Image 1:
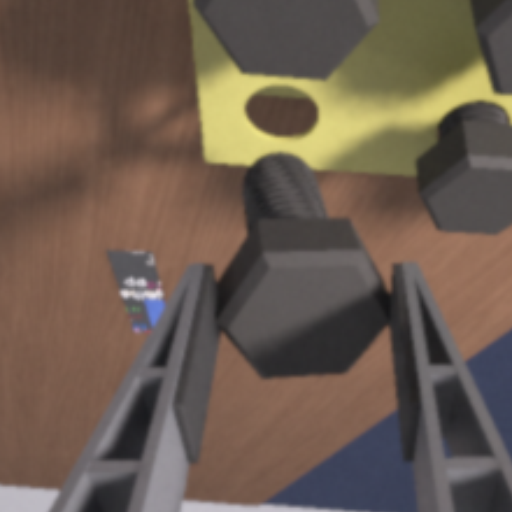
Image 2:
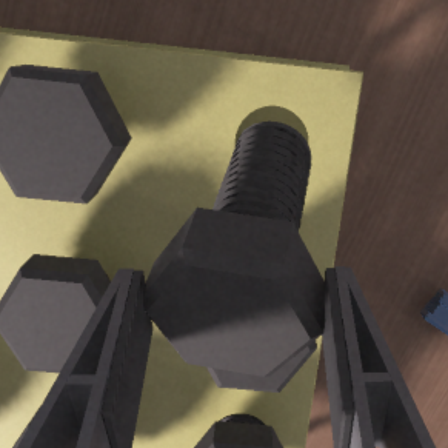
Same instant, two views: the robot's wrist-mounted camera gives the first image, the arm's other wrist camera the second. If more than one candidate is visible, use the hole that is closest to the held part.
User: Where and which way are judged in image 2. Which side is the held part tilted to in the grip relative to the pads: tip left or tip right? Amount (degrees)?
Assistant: 9° right

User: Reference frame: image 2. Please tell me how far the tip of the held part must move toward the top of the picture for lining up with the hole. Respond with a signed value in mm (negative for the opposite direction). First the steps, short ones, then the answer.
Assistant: Tip at [273, 155], hole at [272, 144]
Gap along the axis ≈ 24.3 mm
Pushed straight in, it lands at [272, 139]
Its miss has a component of 4.9 px toward the top of the picture
Scale that way ≈ 3.6 px/mm
Offset = 4.9 / 3.6 = 1.4 mm
So: -1.4

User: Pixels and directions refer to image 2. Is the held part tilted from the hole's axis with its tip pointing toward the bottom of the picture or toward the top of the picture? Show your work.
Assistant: Tip at [273, 155]
50 mm back along its center line: [236, 293]
If it were straight, that would be at [277, 205]
The difference has a component of 95.2 px toward the bottom of the picture
At about 5.08 px/mm, that's 95.2 / 5.08 = 18.7 mm
Its tail end leans asin(18.7 / 50) = 22° that way, so its tip points toward the top of the picture
So: up

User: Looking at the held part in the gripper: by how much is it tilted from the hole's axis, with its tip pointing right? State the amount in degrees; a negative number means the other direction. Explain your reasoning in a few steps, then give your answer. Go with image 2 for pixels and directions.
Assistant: Tip at [273, 155]
50 mm back along its center line: [236, 293]
If it were straight, that would be at [277, 205]
The difference has a component of 41.9 px left
At about 5.32 px/mm, that's 41.9 / 5.32 = 7.9 mm
Its tail end leans asin(7.9 / 50) = 9° that way, so its tip points right
So: +9
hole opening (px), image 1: [281, 114]
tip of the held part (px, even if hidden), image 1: [279, 184]
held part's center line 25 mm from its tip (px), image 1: [289, 234]
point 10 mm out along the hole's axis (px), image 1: [280, 141]
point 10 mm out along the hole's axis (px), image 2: [272, 150]
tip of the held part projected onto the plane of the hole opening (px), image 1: [281, 118]
